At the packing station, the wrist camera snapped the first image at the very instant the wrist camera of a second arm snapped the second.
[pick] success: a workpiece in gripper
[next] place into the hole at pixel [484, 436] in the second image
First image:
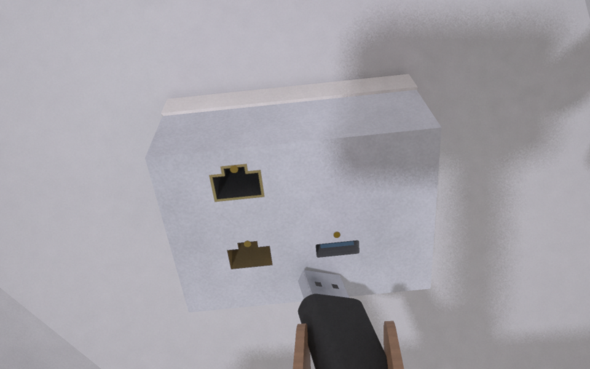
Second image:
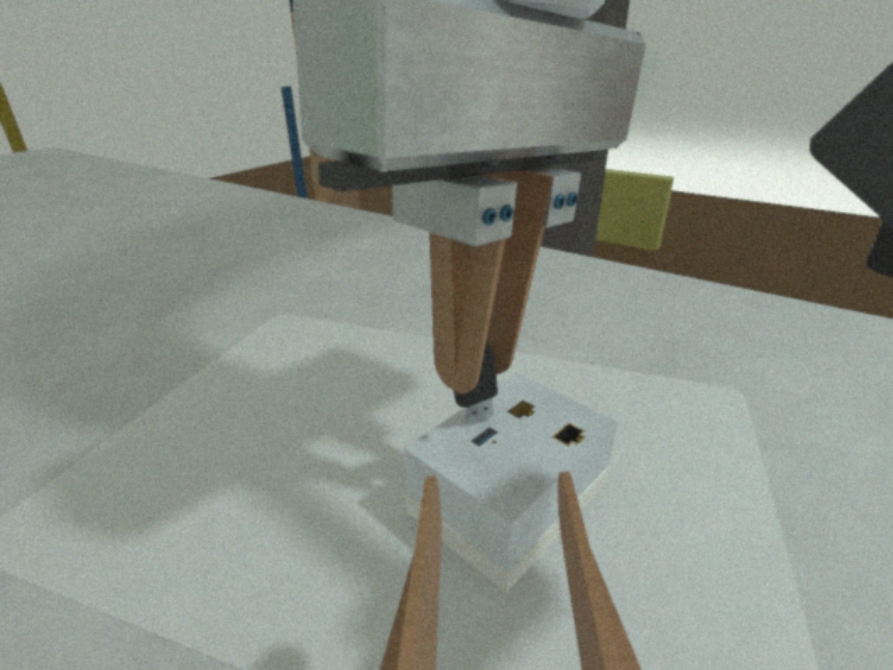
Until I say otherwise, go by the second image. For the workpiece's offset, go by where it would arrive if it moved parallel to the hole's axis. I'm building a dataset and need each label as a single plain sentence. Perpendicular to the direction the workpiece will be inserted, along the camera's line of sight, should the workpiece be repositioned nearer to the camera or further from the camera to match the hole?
It should be repositioned nearer to the camera.
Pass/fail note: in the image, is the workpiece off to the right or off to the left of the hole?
Off to the left
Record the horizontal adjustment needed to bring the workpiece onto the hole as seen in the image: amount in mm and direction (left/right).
2 mm right
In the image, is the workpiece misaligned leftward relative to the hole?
Yes
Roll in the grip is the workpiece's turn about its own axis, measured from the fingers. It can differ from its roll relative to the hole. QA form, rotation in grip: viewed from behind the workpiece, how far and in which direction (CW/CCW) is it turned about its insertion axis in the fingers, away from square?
26° CW
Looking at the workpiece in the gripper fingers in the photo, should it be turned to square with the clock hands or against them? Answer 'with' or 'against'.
against
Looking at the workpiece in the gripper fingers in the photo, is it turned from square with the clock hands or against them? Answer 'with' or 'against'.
with
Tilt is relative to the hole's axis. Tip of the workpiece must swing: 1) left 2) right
1
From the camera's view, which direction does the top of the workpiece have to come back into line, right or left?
Right
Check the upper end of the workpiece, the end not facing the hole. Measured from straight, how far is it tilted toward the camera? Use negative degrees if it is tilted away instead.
7°
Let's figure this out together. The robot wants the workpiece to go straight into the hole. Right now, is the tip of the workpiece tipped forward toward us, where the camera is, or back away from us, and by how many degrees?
Back away from us, 7 degrees.
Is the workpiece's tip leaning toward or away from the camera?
It's leaning away from the camera.
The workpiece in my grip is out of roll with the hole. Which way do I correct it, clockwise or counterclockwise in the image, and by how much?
Counterclockwise, by 26°.
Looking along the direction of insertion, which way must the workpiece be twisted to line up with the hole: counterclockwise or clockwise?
counterclockwise
